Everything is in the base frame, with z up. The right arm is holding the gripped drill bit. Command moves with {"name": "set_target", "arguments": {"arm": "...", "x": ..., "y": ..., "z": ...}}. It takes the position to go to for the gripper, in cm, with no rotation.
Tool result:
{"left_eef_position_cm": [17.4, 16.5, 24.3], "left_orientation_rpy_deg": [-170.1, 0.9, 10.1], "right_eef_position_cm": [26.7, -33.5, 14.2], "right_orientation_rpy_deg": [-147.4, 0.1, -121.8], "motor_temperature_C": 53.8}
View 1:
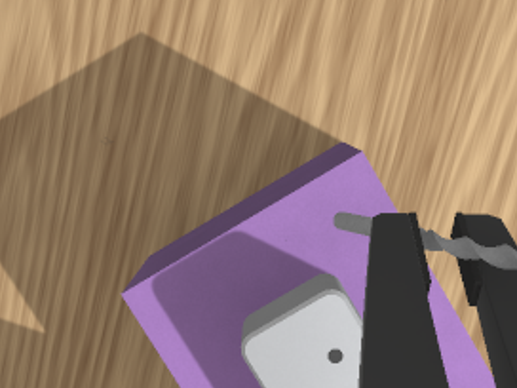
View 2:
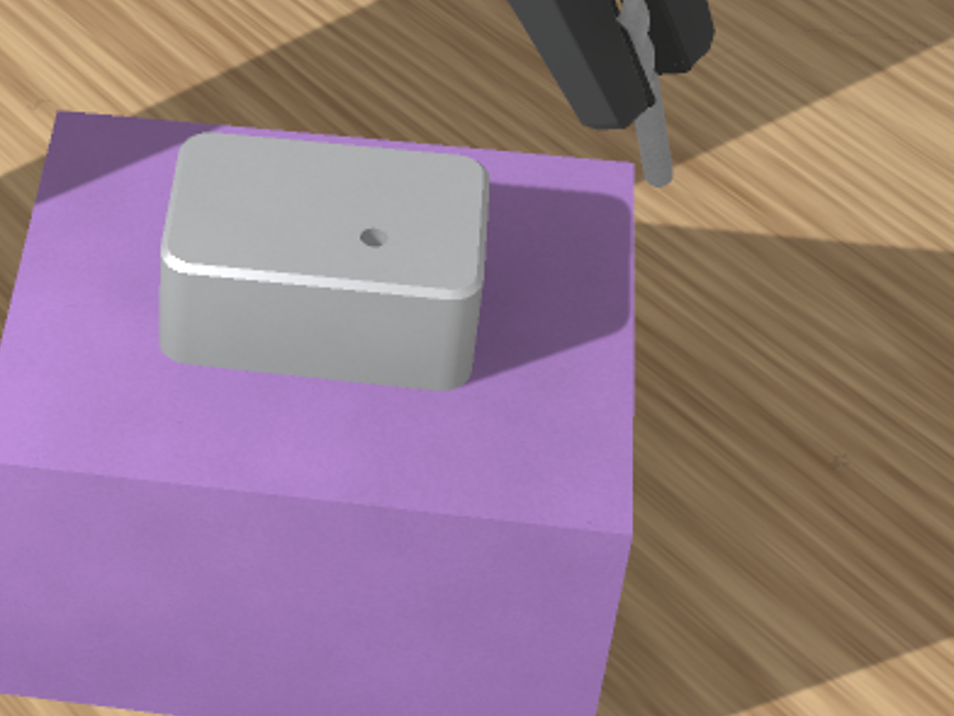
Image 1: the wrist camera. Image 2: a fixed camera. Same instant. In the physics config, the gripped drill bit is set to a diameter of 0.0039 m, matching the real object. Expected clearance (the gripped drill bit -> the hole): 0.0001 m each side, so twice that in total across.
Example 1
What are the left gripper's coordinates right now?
[17.4, 16.5, 24.3]
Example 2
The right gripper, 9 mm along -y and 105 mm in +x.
{"name": "set_target", "arguments": {"arm": "right", "x": 37.2, "y": -34.4, "z": 14.2}}
